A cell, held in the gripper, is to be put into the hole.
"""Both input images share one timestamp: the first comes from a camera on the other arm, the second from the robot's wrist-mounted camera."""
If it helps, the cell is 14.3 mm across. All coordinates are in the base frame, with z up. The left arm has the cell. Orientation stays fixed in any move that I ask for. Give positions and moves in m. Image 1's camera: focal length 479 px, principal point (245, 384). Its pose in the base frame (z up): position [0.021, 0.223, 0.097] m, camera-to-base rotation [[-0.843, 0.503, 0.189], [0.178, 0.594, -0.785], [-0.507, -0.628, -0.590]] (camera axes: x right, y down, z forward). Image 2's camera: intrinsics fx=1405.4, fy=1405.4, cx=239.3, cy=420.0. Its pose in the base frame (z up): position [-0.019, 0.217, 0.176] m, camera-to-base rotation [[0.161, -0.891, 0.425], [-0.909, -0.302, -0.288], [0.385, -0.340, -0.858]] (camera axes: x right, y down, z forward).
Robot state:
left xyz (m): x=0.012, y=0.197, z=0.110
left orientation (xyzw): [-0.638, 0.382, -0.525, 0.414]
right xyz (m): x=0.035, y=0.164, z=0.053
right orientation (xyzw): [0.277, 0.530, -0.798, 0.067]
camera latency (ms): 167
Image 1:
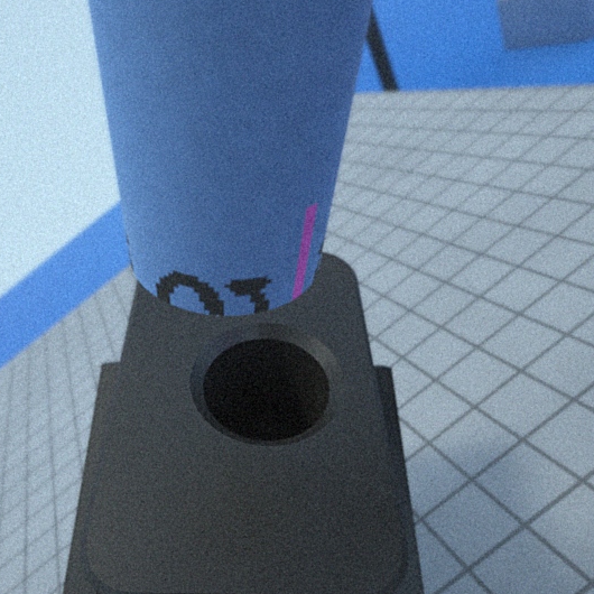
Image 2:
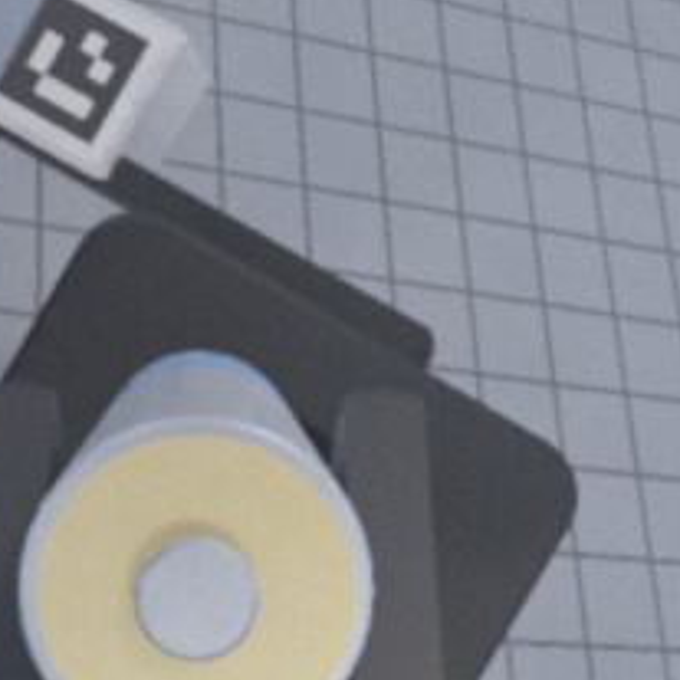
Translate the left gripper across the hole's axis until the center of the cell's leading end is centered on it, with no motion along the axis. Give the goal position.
x=0.006, y=0.191, z=0.109
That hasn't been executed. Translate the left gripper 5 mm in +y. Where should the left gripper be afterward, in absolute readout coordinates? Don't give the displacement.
x=0.012, y=0.202, z=0.110
